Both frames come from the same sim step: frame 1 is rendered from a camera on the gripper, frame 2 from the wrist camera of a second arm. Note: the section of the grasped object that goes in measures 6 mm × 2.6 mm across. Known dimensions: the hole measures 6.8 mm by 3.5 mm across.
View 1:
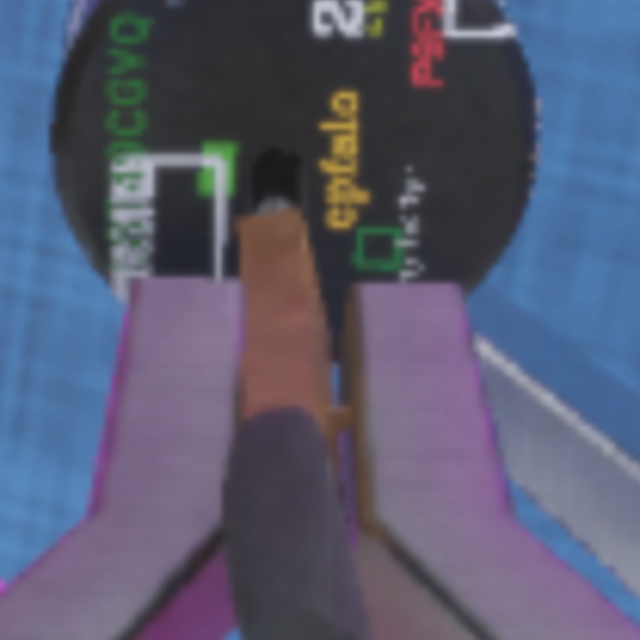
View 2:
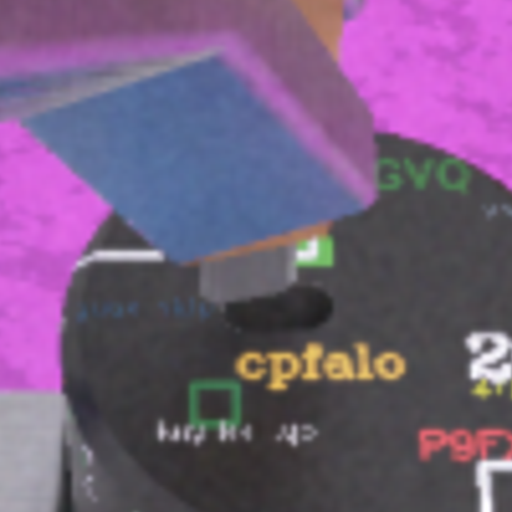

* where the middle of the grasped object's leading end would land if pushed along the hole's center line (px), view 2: (245, 307)

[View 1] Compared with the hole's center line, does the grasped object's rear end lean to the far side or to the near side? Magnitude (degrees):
0 degrees

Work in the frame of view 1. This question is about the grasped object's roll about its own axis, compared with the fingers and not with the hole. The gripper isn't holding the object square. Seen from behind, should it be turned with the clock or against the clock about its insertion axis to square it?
It should be turned with the clock.

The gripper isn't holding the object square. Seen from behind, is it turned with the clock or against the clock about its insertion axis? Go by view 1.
It's turned against the clock.
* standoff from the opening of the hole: 3 mm
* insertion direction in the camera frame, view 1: [0.01, -0.29, 0.96]
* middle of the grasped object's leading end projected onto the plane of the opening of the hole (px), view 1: (279, 221)
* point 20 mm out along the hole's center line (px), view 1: (288, 323)
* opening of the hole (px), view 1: (277, 195)
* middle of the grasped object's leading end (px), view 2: (246, 281)
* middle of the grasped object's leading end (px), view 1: (280, 237)

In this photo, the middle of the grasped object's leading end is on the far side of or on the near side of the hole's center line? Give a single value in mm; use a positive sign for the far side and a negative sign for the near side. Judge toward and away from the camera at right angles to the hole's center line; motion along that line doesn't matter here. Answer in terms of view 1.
2

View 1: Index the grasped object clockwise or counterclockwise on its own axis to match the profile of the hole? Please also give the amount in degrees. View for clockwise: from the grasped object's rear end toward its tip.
14 degrees clockwise

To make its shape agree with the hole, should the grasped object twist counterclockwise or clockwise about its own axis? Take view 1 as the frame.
clockwise
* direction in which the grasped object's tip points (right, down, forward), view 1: [0.02, -0.30, 0.95]
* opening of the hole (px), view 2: (276, 305)
